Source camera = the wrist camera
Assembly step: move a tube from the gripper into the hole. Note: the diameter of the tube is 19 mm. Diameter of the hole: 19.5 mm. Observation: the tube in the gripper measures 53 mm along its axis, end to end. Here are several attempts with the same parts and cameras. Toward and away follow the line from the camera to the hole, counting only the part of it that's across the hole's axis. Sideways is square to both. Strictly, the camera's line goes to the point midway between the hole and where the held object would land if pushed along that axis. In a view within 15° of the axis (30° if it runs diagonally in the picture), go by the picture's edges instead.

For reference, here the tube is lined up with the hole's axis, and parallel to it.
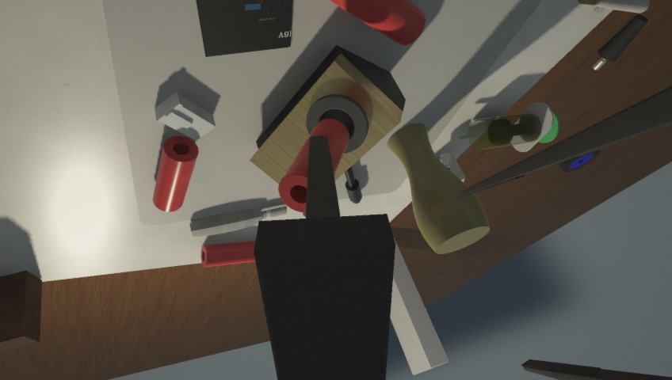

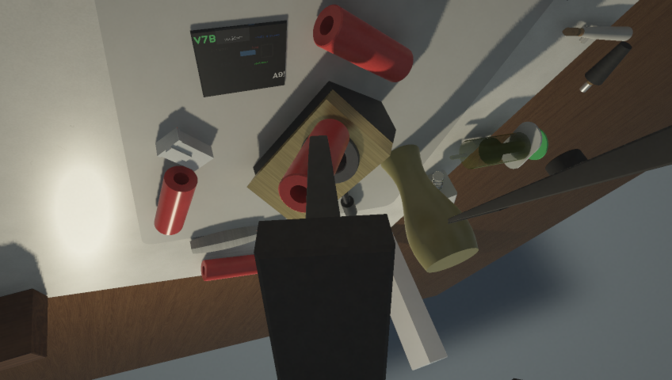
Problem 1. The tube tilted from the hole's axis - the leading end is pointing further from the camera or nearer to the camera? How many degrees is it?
1 degree further
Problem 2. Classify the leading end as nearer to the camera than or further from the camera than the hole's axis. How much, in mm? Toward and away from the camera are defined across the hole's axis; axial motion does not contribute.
19.1 mm nearer
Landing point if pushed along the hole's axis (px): (335, 127)

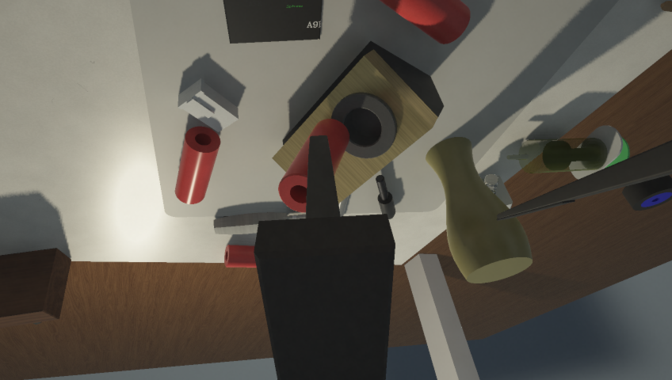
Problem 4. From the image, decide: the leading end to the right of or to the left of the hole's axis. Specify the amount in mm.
8.2 mm left
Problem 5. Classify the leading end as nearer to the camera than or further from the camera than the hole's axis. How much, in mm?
14.7 mm further
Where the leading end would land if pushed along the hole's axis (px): (332, 134)

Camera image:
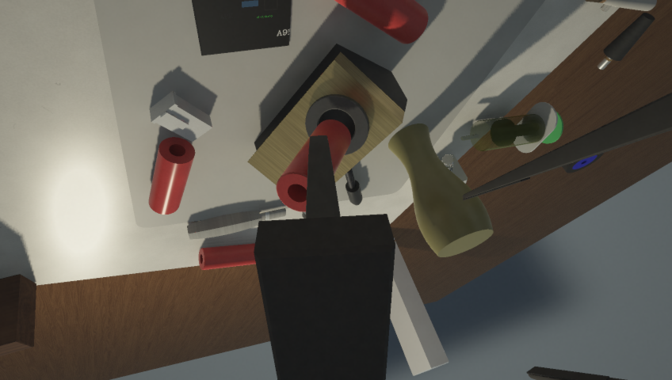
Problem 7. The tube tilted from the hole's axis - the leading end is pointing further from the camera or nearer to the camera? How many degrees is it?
0 degrees
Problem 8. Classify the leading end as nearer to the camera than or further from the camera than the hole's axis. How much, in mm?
2.5 mm further
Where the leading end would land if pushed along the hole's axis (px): (335, 131)

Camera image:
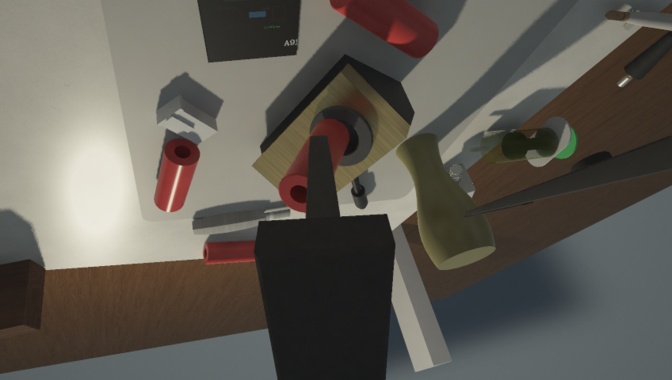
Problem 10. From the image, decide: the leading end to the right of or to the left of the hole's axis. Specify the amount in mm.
4.5 mm left
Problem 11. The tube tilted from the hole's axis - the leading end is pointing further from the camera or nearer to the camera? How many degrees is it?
2 degrees further
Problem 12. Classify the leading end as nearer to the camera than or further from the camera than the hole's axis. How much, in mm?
0.3 mm nearer
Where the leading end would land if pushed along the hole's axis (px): (332, 133)

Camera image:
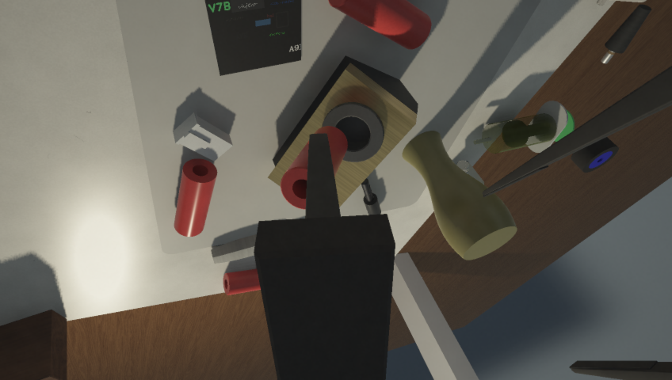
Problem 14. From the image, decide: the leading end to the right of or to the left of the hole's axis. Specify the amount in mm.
8.4 mm left
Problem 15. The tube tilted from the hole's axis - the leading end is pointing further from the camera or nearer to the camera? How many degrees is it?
4 degrees further
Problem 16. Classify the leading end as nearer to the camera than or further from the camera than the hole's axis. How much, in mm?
4.9 mm further
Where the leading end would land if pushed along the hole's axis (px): (334, 134)

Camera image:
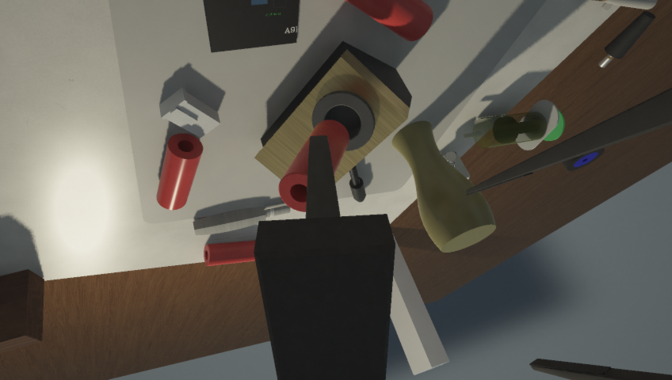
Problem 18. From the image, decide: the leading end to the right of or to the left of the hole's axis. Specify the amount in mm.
2.0 mm left
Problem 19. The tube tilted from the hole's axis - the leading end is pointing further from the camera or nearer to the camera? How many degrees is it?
1 degree further
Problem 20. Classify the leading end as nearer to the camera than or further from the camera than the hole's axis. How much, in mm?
4.1 mm further
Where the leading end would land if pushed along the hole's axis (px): (335, 127)

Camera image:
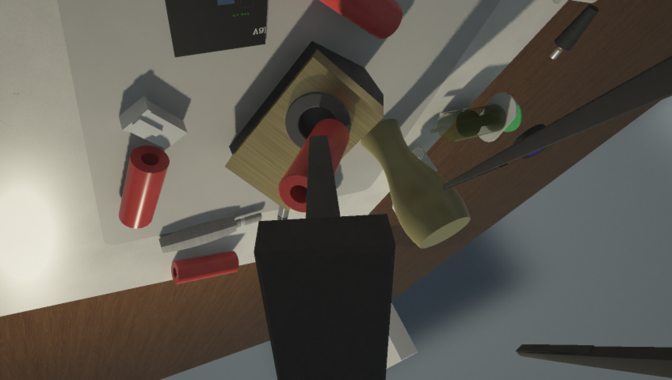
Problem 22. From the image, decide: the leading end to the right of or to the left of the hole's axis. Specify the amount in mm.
8.1 mm right
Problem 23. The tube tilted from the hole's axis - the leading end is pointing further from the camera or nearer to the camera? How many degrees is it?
2 degrees nearer
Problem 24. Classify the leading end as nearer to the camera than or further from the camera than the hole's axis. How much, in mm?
2.1 mm further
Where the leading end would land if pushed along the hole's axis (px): (331, 133)
